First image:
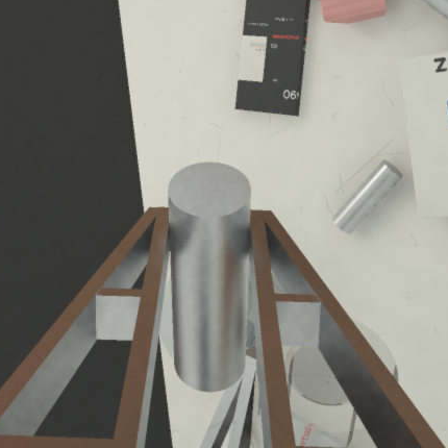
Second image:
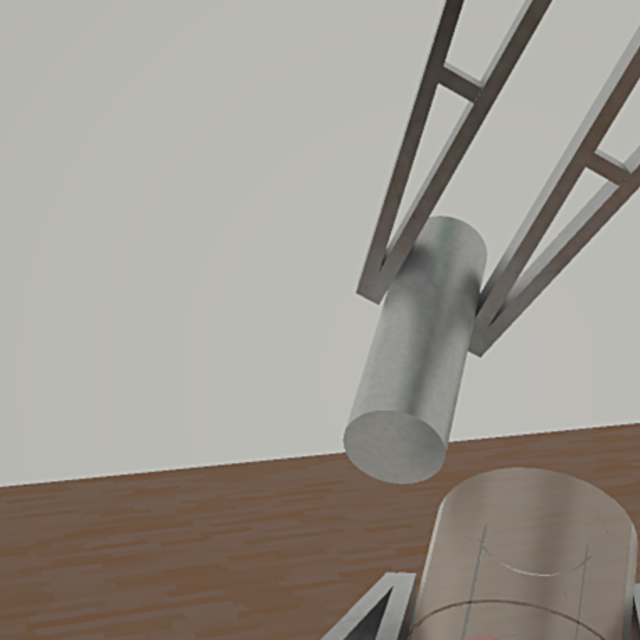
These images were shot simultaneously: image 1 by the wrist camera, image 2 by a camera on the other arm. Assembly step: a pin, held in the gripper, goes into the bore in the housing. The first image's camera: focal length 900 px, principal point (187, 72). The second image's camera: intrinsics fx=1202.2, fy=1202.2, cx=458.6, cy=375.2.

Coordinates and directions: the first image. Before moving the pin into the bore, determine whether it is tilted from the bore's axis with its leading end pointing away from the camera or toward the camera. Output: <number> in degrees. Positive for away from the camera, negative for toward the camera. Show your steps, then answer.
Leading end at (209, 361)
30 mm back along its center line: (209, 230)
If it were straight, that would be at (212, 236)
The difference has a component of 5.7 px away from the camera
At about 5.02 px/mm, that's 5.7 / 5.02 = 1.1 mm
Its rear end leans asin(1.1 / 30) = 2° that way, so its leading end points toward the camera
=> -2
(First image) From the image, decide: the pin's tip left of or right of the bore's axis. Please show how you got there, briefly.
Leading end at (209, 361), bore at (326, 368)
Gap along the axis ≈ 2.0 mm
Pushed straight in, it lands at (209, 368)
Its miss has a component of 116.9 px left
Scale that way ≈ 6.0 px/mm
Offset = 116.9 / 6.0 = 19.5 mm
=> Left
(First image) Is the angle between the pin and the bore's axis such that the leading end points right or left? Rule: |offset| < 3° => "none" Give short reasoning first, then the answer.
Leading end at (209, 361)
30 mm back along its center line: (209, 230)
If it were straight, that would be at (212, 236)
The difference has a component of 3.9 px left
At about 6.77 px/mm, that's 3.9 / 6.77 = 0.6 mm
Its rear end leans asin(0.6 / 30) = 1° that way, so its leading end points right
=> none
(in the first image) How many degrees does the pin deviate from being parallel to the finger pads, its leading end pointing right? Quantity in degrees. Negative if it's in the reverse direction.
1
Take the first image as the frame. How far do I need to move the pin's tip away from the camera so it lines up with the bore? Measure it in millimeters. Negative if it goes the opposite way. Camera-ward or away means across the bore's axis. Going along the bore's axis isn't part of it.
2.9
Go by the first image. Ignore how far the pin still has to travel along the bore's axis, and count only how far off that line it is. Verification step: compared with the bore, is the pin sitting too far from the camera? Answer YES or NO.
NO
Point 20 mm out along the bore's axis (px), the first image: (338, 289)
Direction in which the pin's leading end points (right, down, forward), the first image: [0.01, 0.83, 0.56]
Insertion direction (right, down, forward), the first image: [0.00, 0.80, 0.59]
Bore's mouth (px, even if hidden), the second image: (536, 536)
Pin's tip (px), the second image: (394, 448)
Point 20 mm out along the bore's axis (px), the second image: (555, 416)
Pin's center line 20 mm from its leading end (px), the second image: (422, 336)
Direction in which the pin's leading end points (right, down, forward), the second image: [-0.14, 0.66, -0.74]
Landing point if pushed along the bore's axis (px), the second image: (390, 460)
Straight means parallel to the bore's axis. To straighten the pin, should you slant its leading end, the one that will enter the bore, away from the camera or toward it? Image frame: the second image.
away
